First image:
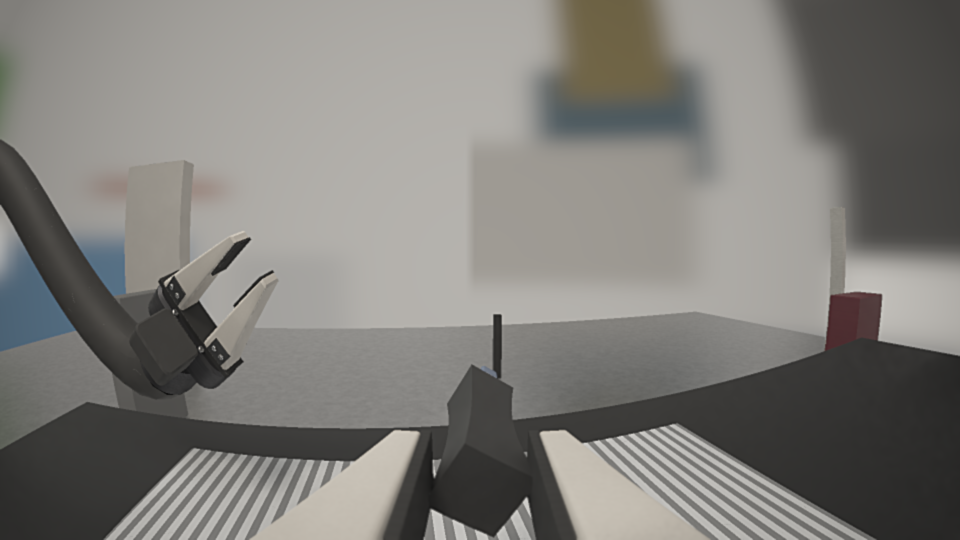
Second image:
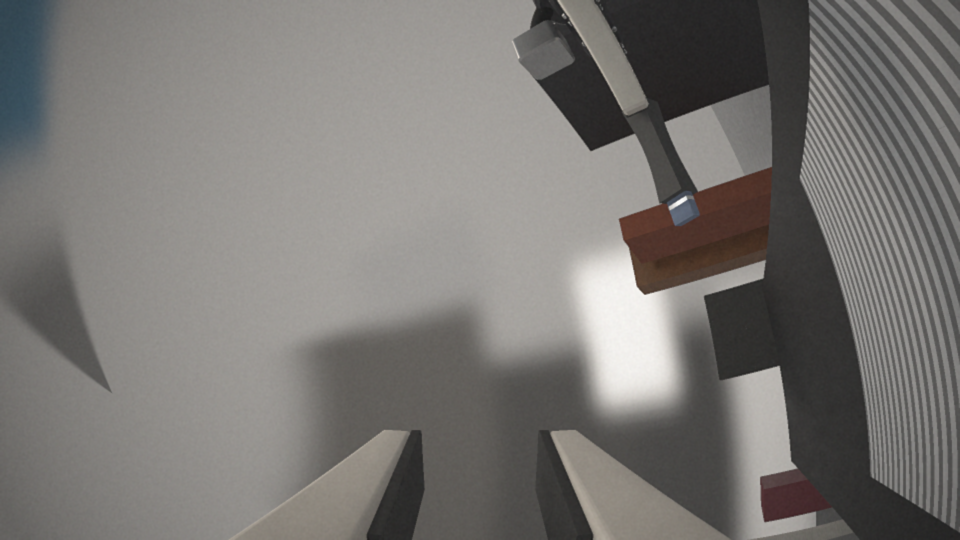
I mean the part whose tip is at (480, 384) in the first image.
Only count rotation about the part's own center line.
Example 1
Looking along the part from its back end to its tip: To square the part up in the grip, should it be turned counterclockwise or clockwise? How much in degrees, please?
Counterclockwise, 31°

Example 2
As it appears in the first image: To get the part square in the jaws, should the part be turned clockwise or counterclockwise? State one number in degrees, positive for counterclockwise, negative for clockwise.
31

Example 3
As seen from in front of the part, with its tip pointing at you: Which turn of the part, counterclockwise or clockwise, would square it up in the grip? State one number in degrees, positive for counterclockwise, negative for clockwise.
-31

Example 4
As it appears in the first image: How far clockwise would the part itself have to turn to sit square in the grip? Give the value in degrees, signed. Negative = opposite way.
-31
